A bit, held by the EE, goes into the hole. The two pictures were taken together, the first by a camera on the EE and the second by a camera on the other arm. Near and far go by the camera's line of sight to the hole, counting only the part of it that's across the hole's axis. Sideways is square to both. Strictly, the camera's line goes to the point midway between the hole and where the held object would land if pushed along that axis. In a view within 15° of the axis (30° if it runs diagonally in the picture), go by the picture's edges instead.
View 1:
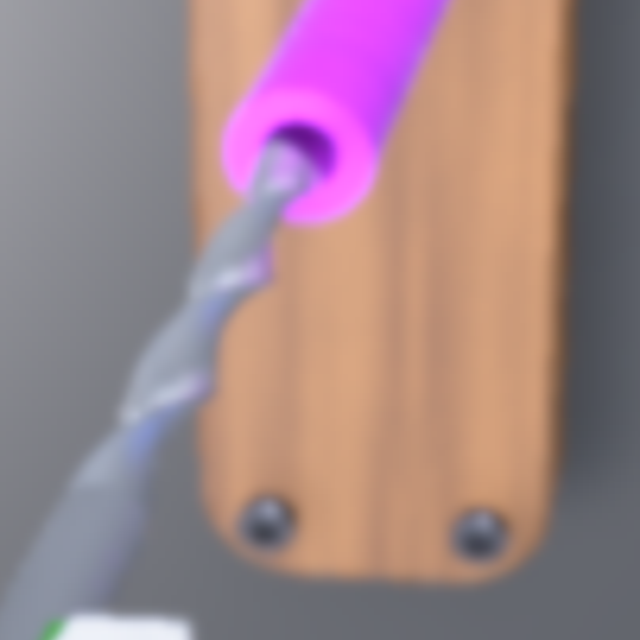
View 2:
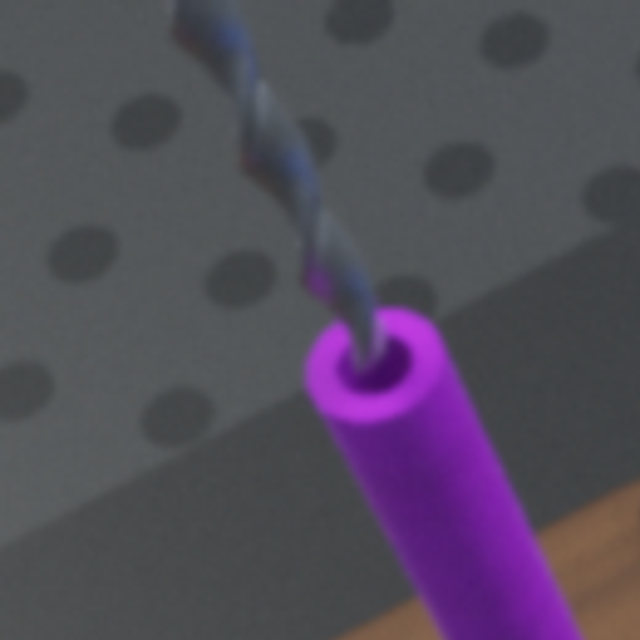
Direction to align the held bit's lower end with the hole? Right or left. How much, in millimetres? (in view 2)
Left, 0.2 mm
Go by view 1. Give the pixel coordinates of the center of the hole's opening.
(299, 155)
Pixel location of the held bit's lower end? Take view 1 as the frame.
(291, 165)
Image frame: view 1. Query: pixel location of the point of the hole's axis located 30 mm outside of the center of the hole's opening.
(104, 522)
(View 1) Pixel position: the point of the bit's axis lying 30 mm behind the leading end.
(91, 542)
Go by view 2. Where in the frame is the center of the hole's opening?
(374, 364)
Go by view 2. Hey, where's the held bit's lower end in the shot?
(369, 346)
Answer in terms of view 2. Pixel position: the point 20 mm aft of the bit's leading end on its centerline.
(239, 88)
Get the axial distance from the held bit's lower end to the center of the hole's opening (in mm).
1.5 mm
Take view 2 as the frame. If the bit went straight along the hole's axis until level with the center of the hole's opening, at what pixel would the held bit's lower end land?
(377, 362)
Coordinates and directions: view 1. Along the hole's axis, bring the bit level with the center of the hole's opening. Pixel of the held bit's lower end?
(299, 152)
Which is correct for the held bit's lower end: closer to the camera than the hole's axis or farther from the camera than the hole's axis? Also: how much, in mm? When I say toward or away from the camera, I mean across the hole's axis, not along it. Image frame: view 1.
Closer, 0.2 mm
